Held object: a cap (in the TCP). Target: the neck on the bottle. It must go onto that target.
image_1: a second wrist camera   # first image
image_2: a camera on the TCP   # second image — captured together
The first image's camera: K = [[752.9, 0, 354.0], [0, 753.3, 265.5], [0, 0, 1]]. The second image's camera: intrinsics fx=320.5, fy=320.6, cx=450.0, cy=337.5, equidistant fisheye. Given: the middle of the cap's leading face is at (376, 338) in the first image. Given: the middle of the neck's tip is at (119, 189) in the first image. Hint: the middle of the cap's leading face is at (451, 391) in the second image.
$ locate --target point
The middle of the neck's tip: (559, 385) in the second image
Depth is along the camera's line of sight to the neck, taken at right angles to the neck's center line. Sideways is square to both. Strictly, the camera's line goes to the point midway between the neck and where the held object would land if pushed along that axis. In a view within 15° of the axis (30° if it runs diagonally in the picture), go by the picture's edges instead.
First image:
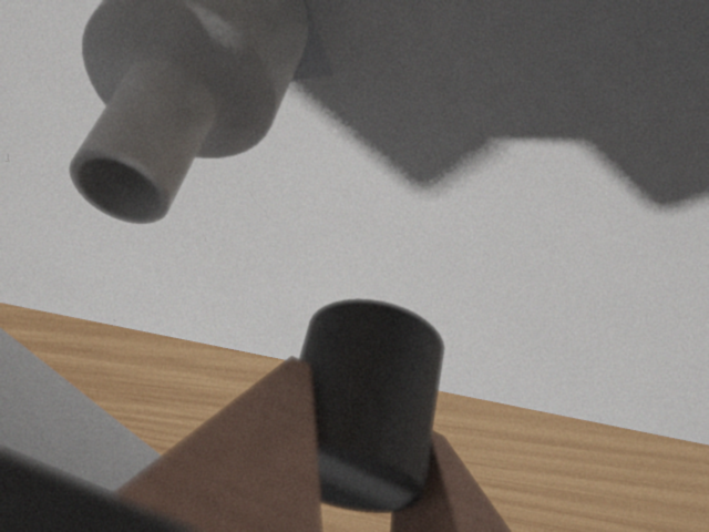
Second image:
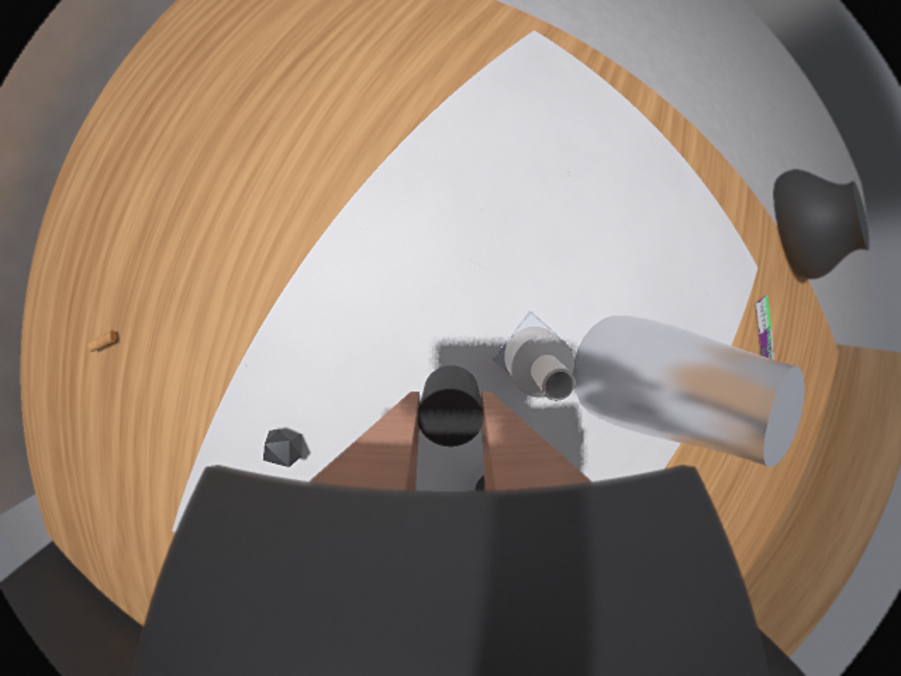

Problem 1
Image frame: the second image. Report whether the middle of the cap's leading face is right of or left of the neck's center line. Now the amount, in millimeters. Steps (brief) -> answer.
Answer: Leading end at (451, 391), neck at (559, 385)
Gap along the axis ≈ 1.3 mm
Pushed straight on, it lands at (451, 389)
Its miss has a component of 101.5 px left
Scale that way ≈ 2.76 px/mm
Offset = 101.5 / 2.76 = 36.8 mm
Answer: left, 36.8 mm

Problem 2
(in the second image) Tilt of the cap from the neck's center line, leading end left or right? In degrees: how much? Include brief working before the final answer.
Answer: Leading end at (451, 391)
20 mm back along its center line: (450, 417)
If it were straight, that would be at (451, 416)
The difference has a component of 1.1 px left
At about 3.3 px/mm, that's 1.1 / 3.3 = 0.3 mm
Its rear end leans asin(0.3 / 20) = 1° that way, so its leading end points right
Answer: right, 1°
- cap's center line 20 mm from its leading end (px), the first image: (347, 471)
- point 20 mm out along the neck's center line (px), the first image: (46, 318)
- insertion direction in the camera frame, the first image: [0.21, -0.77, 0.60]
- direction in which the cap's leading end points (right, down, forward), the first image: [0.20, -0.78, 0.60]
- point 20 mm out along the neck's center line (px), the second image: (578, 407)
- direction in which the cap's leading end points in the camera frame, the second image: [0.02, -0.23, 0.97]
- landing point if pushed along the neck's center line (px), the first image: (378, 331)
